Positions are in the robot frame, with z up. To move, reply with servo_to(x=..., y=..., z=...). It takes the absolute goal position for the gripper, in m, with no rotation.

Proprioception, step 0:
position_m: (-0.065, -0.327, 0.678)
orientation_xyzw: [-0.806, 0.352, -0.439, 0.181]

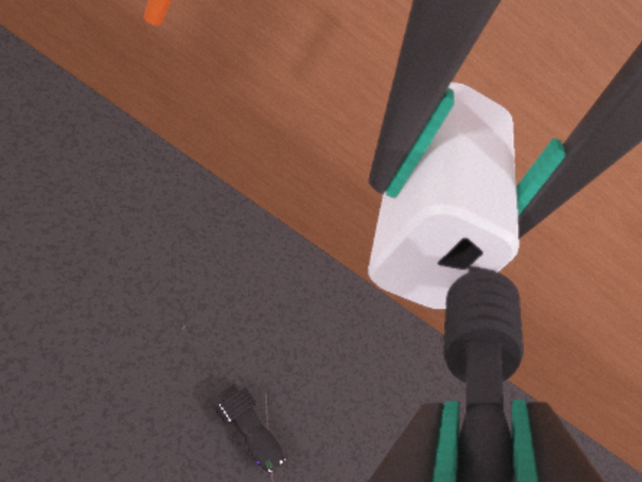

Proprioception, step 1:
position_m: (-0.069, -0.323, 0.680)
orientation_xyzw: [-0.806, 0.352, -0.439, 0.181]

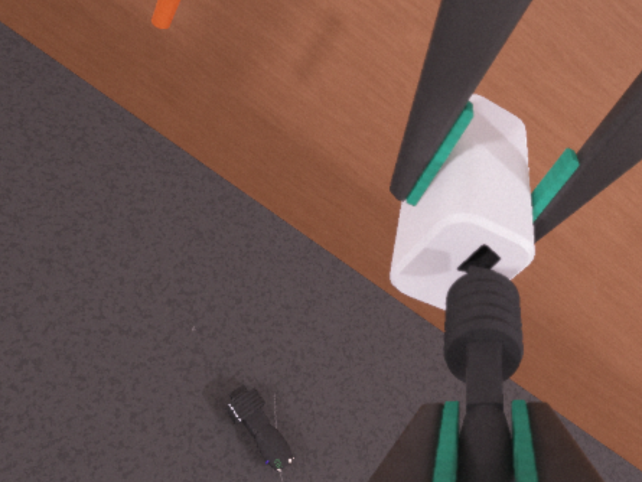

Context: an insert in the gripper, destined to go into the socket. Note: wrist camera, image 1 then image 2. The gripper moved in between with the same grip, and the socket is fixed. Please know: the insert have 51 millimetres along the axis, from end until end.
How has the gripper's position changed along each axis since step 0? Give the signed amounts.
(-0.004, 0.004, 0.002)

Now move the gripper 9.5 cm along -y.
servo_to(x=-0.069, y=-0.418, z=0.680)
